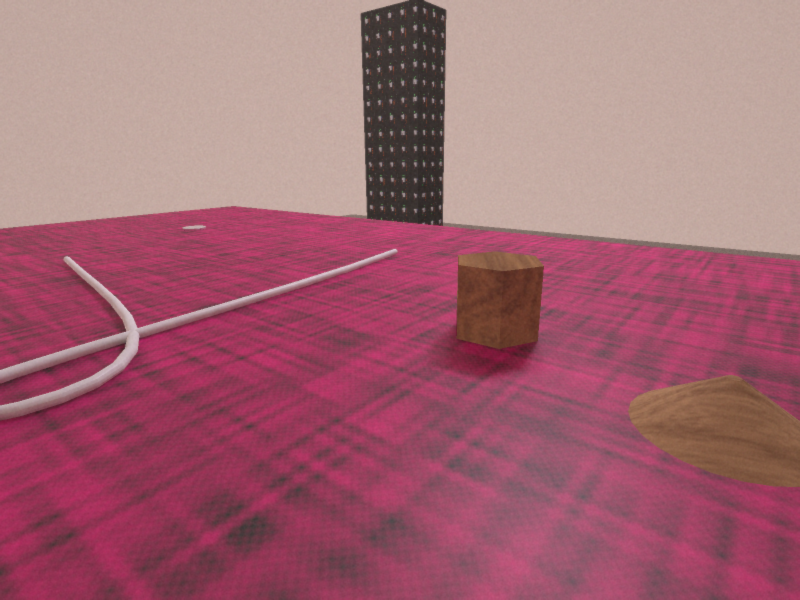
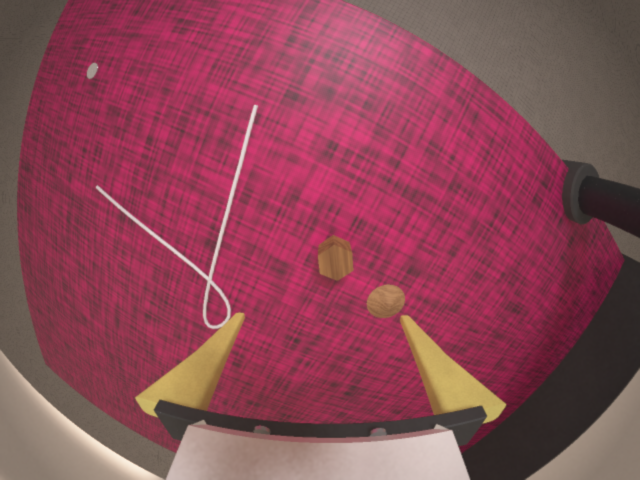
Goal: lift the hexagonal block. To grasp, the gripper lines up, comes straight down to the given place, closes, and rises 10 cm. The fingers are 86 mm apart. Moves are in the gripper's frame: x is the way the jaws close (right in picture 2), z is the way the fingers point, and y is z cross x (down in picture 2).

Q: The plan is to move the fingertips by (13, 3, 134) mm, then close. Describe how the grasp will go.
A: It slips out as the fingers close.

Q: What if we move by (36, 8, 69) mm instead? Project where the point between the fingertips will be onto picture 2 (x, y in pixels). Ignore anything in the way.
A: (368, 277)

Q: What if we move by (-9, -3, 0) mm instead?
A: (305, 313)

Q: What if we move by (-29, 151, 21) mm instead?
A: (289, 428)

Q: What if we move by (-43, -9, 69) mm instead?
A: (267, 255)
